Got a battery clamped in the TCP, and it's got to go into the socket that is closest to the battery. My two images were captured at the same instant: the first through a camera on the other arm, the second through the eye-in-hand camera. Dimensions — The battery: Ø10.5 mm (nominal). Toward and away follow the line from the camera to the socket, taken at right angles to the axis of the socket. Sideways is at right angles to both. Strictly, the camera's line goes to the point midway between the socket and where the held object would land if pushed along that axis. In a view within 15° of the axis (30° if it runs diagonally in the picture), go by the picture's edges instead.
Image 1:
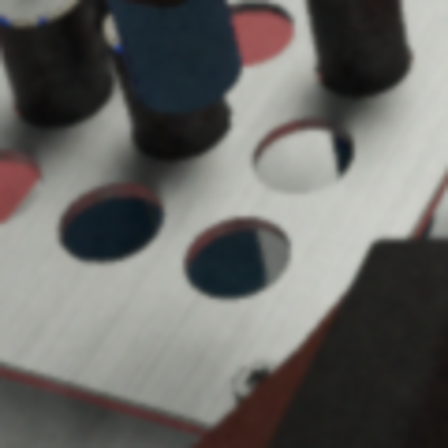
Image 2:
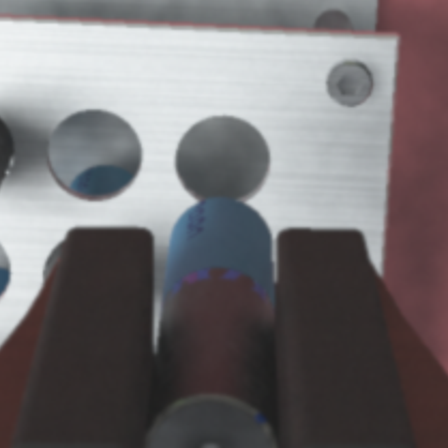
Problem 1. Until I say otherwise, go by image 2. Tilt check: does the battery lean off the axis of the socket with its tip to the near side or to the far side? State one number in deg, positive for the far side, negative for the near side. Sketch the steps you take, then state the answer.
Tip at (221, 245)
30 mm back along its center line: (214, 378)
If it were straight, that would be at (221, 367)
The difference has a component of 10.2 px to the far side
At about 11.21 px/mm, that's 10.2 / 11.21 = 0.9 mm
Its back end leans asin(0.9 / 30) = 2° that way, so its tip points to the near side
So: -2
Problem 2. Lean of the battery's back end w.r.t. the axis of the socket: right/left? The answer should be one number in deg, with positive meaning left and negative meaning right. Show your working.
Tip at (221, 245)
30 mm back along its center line: (214, 378)
If it were straight, that would be at (221, 367)
The difference has a component of 7.4 px left
At about 11.95 px/mm, that's 7.4 / 11.95 = 0.6 mm
Its back end leans asin(0.6 / 30) = 1° that way, so its tip points right
So: 1
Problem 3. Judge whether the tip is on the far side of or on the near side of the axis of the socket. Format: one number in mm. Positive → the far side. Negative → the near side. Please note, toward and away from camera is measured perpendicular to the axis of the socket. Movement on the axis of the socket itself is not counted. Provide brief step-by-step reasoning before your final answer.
Image 2: tip at (221, 245), socket at (222, 161)
Image 1: tip at (188, 76), socket at (237, 257)
Let g be the gap along the axis, d the offset away from image 2's camera, and s the offset to the right in image 2
s ≈ -0.2 mm
In image 2 it looks 8.4 mm out along the axis: 0.29 g + 0.96 d = 8.4
In image 1 it looks 17.8 mm out along the axis: 0.66 g + 0.44 d - 0.61 s = 17.8
Solving: g = 26.2 mm, d = 0.8 mm
So: 0.8
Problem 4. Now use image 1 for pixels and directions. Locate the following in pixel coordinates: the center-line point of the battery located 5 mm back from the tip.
(178, 38)
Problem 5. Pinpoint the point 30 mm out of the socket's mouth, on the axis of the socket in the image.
(187, 53)
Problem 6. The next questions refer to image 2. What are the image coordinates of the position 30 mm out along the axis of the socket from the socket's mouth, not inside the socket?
(223, 251)
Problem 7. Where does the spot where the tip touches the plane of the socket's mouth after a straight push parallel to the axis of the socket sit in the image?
(221, 167)
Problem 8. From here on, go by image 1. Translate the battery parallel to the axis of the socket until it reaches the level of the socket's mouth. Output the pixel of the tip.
(232, 254)
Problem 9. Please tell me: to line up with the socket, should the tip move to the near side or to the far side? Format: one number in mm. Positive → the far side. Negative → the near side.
-0.6
